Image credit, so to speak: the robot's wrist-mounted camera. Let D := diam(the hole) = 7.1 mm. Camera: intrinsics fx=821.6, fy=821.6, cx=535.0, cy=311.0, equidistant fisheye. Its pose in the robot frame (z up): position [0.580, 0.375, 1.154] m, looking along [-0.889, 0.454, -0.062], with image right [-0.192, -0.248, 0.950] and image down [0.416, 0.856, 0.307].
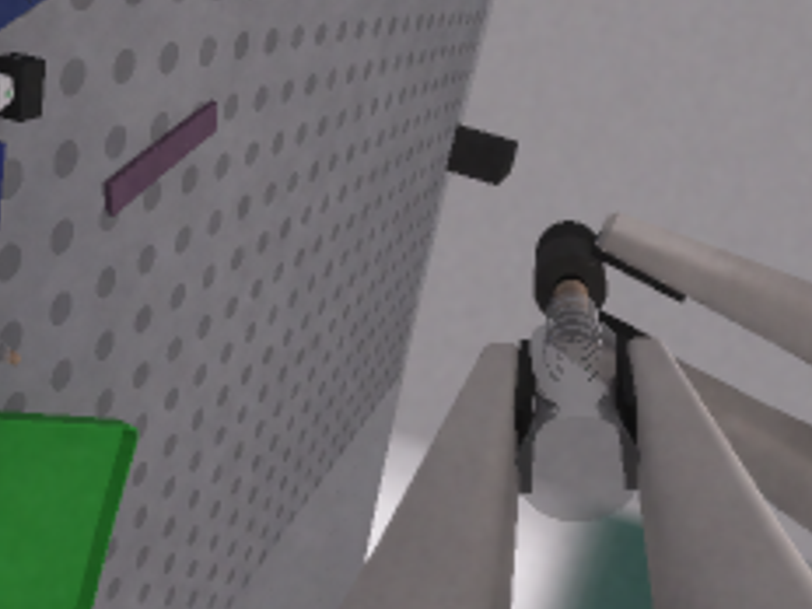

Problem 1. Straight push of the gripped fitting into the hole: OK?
Yes. It's lined up and straight, so slide it straight in.
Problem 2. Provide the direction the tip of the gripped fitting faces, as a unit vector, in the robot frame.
[-0.98, 0.07, -0.16]
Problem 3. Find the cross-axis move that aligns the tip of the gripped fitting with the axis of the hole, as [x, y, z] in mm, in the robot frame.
[0.0, 0.0, -0.1]
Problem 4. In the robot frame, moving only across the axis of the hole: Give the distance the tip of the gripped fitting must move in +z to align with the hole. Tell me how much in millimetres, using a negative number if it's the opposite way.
0
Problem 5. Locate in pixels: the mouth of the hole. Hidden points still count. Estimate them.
(570, 289)
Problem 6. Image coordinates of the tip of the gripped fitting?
(570, 294)
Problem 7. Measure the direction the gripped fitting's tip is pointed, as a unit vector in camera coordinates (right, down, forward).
[0.02, -0.39, 0.92]
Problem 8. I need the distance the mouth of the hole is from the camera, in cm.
17.4 cm
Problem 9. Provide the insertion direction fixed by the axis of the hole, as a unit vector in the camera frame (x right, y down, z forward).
[0.02, -0.39, 0.92]
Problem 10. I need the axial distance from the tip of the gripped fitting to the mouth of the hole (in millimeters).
3 mm
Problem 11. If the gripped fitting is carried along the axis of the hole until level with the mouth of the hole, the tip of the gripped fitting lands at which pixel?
(570, 289)
